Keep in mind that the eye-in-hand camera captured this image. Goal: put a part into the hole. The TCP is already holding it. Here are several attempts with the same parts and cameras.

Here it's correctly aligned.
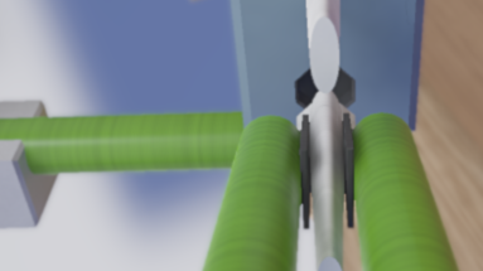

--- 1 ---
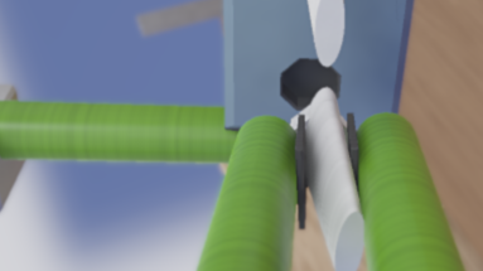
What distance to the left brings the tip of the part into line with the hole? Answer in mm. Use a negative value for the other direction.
1
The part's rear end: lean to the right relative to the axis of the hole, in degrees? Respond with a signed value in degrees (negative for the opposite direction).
5
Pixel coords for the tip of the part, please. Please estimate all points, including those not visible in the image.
(317,127)
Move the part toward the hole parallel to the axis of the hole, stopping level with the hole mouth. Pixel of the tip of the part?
(315,99)

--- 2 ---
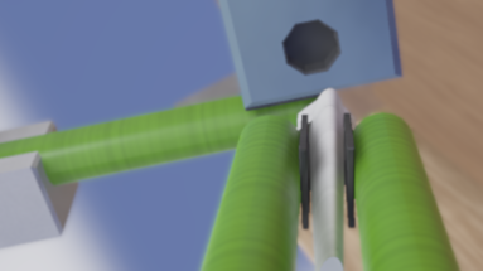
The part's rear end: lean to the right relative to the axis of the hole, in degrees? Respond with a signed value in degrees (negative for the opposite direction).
-7
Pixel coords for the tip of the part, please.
(325,119)
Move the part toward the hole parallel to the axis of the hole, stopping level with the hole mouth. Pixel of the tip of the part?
(314,68)

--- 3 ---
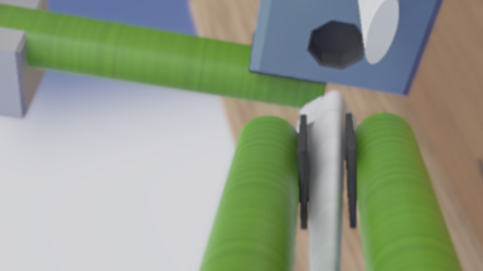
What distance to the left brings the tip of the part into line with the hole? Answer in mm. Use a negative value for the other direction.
-2
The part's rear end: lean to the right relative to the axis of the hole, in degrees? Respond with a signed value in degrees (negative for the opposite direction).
0
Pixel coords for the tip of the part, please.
(327,115)
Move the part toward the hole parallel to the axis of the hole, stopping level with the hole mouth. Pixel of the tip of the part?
(327,44)

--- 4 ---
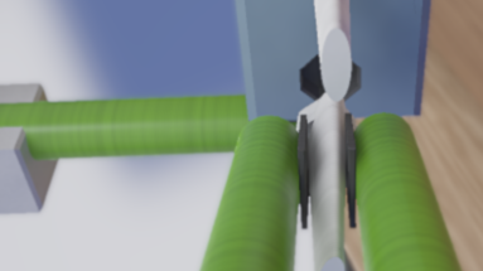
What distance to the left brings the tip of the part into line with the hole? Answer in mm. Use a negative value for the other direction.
-2
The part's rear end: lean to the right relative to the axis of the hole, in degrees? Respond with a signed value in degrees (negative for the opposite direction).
-1
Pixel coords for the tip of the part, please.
(325,119)
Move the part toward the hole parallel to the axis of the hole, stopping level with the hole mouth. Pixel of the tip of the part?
(324,87)

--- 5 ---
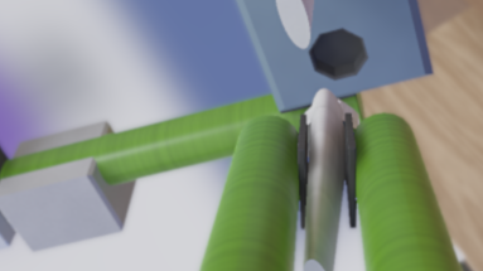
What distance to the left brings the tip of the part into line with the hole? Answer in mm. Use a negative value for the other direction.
-2
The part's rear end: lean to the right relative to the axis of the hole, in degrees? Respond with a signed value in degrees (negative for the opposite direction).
-4
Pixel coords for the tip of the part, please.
(331,118)
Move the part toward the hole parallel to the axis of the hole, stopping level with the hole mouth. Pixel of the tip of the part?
(329,54)

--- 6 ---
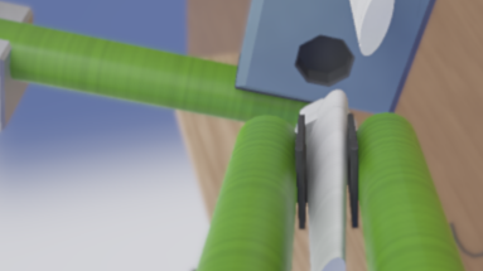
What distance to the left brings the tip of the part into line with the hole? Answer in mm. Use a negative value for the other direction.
0
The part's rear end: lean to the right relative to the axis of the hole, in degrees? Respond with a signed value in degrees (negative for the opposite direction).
0
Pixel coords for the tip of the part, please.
(325,119)
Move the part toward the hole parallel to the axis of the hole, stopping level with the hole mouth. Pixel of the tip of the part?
(324,61)

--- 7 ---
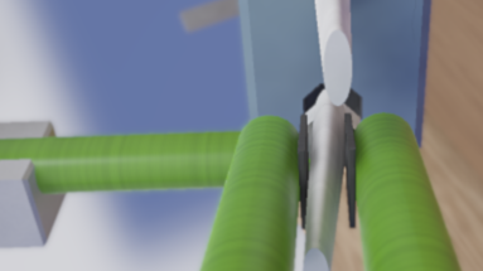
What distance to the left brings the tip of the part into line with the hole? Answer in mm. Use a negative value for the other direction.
0
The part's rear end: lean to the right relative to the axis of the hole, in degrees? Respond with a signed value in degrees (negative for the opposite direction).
-5
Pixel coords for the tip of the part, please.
(331,120)
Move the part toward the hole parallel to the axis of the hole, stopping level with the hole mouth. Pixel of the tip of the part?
(330,95)
